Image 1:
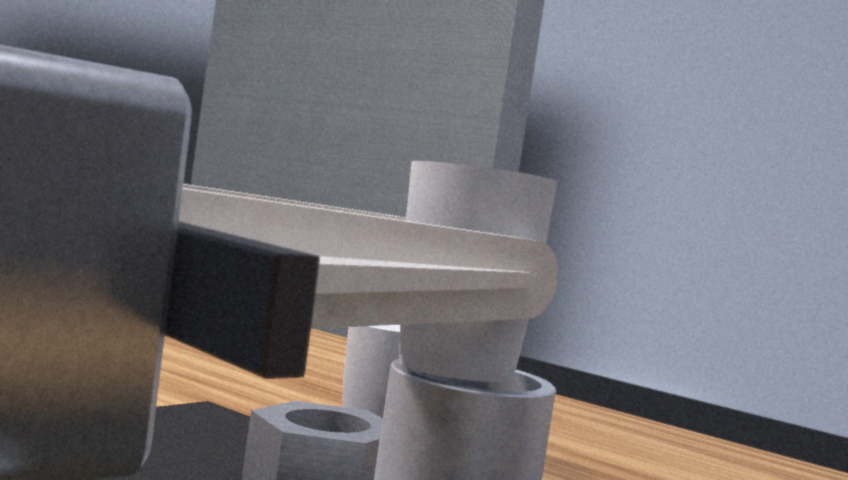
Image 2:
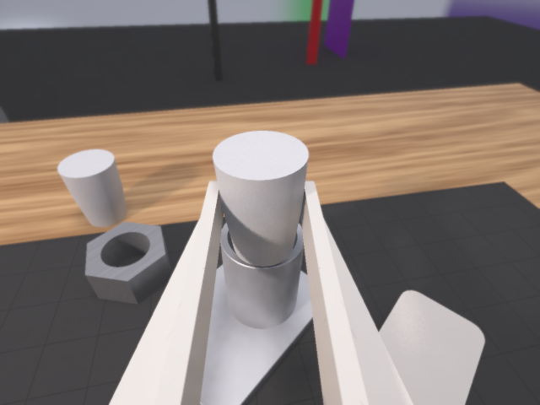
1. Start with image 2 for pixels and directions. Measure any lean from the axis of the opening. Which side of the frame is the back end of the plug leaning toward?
Left
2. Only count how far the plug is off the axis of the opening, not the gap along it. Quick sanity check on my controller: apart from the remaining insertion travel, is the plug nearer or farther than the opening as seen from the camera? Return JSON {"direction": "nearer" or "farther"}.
{"direction": "nearer"}
